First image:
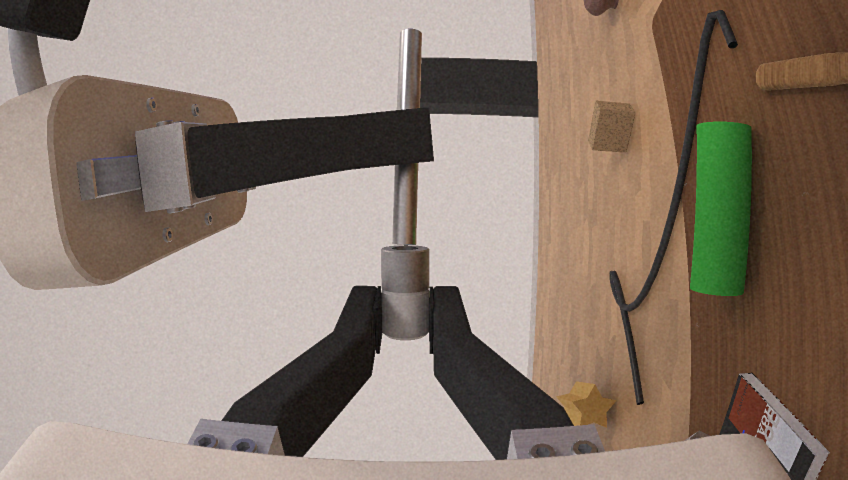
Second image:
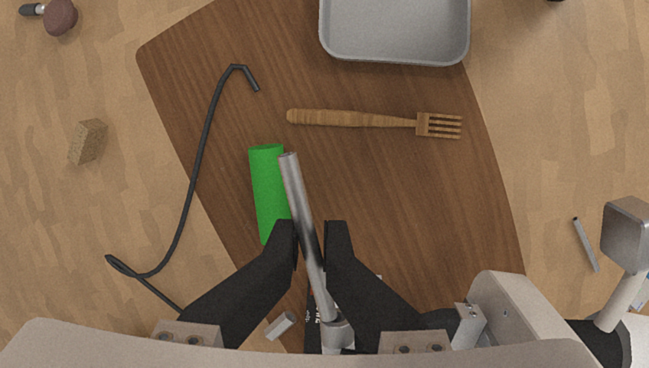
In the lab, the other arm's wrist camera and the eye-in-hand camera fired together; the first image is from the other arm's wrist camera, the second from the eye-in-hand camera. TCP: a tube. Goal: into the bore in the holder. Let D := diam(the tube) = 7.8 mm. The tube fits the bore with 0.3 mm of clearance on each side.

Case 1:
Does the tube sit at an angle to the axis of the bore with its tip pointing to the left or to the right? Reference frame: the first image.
Left

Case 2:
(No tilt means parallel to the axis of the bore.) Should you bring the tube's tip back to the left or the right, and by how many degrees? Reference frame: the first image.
The right, 2°

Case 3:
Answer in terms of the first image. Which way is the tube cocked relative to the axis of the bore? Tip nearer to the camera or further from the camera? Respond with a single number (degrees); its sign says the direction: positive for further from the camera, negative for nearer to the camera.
-9

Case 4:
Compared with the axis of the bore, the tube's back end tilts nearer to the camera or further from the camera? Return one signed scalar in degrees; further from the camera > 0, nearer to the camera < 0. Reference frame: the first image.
9

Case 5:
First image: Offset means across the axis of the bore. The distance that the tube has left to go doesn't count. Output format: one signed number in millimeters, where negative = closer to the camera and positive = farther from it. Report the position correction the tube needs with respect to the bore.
-3.4

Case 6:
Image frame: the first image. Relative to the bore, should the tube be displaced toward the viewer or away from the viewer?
Toward the viewer
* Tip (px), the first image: (404, 244)
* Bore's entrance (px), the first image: (405, 248)
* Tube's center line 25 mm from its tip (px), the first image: (406, 168)
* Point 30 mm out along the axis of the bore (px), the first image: (404, 153)
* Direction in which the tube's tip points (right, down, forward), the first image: [-0.02, 1.00, -0.04]
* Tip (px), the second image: (328, 316)
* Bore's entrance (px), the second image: (336, 317)
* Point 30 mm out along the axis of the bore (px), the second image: (333, 258)
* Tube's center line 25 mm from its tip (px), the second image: (316, 268)
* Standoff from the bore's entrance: 0.8 mm
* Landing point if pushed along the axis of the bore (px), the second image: (329, 318)
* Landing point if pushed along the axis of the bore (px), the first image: (404, 246)

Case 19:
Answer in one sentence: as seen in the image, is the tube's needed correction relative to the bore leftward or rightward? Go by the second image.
Its needed correction is rightward.

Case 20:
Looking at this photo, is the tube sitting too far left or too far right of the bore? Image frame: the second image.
It's sitting too far left.
